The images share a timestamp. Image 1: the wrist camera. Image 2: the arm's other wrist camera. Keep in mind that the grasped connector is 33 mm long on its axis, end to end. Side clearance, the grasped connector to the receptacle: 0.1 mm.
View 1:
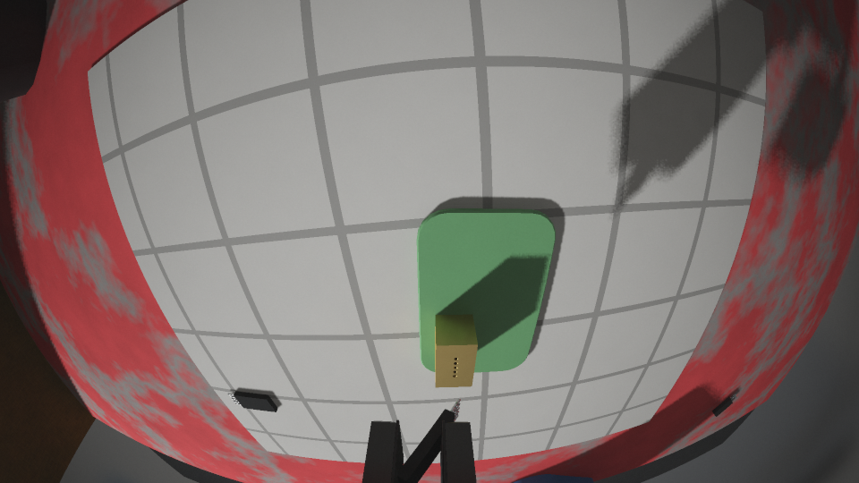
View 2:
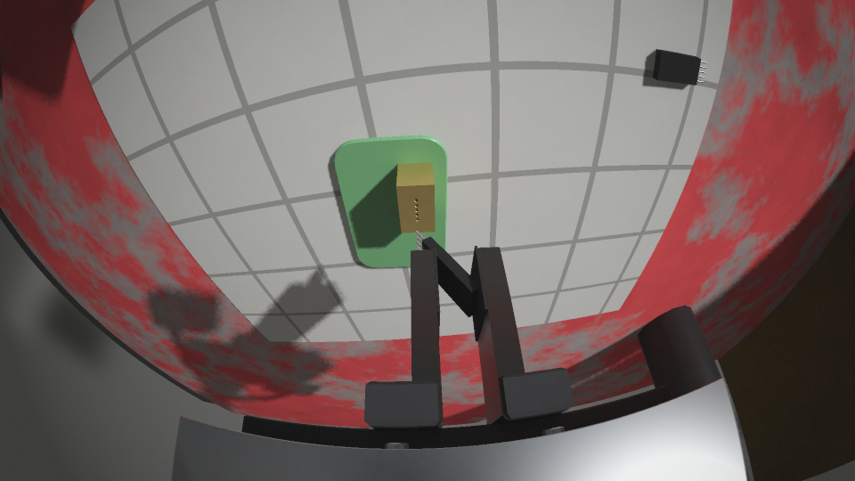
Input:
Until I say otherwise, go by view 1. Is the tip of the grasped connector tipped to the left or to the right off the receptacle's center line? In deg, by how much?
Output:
32° right
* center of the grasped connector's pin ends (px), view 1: [458, 407]
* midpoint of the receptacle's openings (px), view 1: [455, 367]
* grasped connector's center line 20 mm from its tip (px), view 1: [426, 453]
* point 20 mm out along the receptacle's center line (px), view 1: [458, 412]
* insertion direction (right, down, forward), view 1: [0.00, -0.45, 0.89]
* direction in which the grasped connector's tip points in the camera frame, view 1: [0.53, -0.41, 0.75]
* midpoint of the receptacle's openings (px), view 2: [416, 210]
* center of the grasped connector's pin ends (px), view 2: [417, 242]
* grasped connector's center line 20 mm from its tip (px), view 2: [449, 276]
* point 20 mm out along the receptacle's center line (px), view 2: [417, 245]
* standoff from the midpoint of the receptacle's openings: 18.0 mm
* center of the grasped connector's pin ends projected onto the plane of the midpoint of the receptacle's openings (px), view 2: [416, 210]
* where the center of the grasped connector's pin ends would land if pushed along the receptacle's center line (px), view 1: [455, 367]

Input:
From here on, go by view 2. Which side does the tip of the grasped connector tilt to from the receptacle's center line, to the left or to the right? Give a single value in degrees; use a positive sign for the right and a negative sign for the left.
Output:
-32

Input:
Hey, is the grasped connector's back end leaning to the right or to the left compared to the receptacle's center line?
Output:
right
